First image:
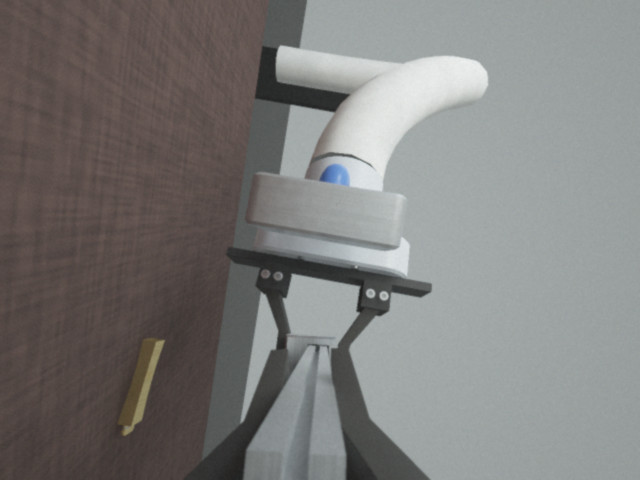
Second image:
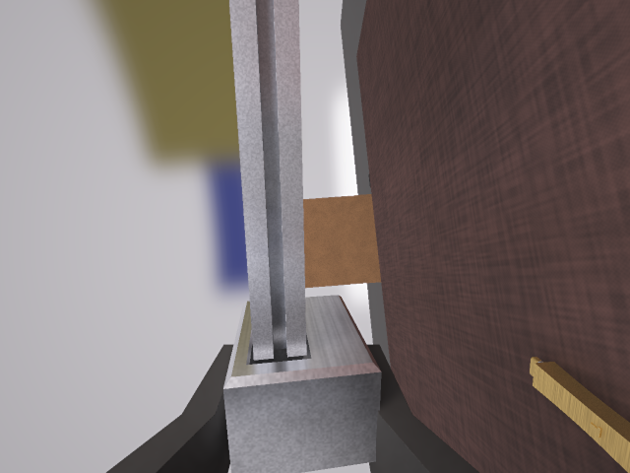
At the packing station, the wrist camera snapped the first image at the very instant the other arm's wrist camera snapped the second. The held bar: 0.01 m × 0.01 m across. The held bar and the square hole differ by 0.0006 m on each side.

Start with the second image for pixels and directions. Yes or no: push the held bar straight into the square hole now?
Yes. It's lined up and straight, so push it straight in.

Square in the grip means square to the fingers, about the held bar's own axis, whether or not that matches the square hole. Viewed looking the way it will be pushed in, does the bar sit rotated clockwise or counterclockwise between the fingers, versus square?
clockwise

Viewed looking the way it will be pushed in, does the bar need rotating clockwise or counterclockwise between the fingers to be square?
counterclockwise
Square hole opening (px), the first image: (317, 356)
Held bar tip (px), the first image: (317, 355)
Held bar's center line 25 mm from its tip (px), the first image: (316, 361)
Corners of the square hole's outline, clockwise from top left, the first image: (308, 344), (328, 345), (327, 367), (306, 366)
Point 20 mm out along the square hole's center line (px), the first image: (317, 360)
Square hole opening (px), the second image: (278, 342)
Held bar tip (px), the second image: (280, 342)
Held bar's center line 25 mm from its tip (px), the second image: (274, 223)
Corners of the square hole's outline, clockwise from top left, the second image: (253, 330), (302, 326), (308, 357), (249, 362)
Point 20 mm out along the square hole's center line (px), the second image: (274, 250)
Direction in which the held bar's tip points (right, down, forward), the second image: [0.01, 0.98, 0.22]
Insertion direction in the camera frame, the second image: [0.01, 0.98, 0.22]
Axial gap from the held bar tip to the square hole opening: 0.2 mm
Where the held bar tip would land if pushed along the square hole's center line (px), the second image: (280, 343)
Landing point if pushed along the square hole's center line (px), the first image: (317, 355)
